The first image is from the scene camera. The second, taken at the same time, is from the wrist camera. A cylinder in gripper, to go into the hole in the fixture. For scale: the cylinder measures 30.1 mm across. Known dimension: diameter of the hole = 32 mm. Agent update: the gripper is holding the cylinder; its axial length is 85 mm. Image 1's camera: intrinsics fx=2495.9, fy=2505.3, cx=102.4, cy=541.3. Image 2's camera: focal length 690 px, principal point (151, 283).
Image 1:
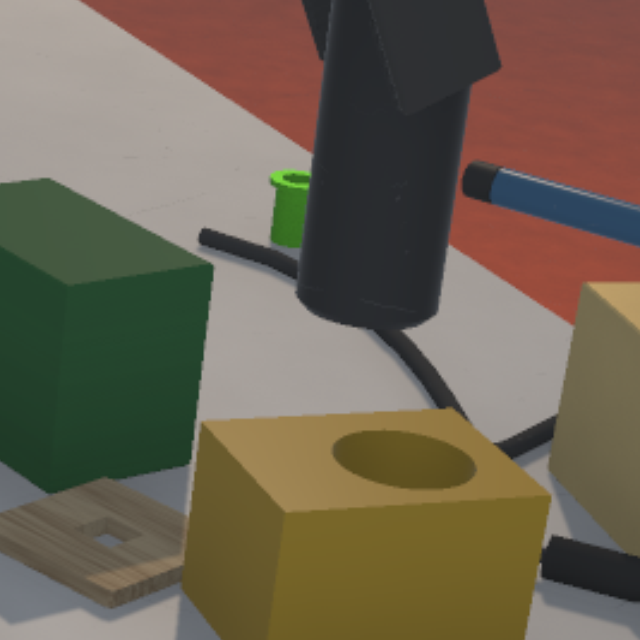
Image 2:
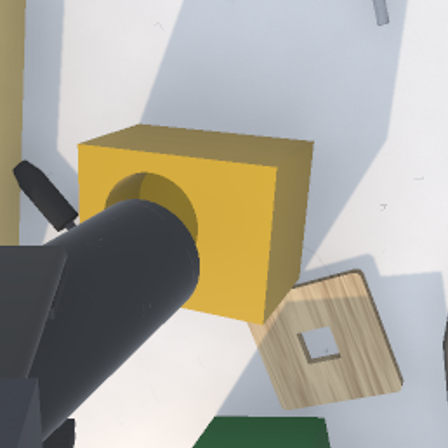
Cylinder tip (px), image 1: (365, 309)
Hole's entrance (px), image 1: (404, 459)
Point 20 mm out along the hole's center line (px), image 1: (417, 374)
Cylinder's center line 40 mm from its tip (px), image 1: (391, 121)
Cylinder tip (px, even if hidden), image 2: (147, 255)
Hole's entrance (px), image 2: (149, 223)
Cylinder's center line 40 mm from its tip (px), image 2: (57, 323)
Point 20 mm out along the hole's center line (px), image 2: (118, 242)
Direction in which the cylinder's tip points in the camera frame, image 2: [0.44, -0.37, 0.81]
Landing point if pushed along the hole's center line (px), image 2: (203, 216)
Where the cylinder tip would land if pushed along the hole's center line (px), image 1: (341, 473)

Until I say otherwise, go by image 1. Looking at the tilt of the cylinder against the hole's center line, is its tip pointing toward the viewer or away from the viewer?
Toward

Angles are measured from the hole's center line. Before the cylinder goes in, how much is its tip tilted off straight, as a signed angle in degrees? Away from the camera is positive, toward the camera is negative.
-2°

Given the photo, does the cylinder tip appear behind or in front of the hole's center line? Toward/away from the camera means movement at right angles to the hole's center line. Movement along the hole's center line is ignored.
In front

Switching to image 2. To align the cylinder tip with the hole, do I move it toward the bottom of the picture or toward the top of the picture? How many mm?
Down, 4.8 mm

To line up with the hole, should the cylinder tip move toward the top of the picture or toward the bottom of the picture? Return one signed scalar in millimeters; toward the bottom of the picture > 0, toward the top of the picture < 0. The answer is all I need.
4.8
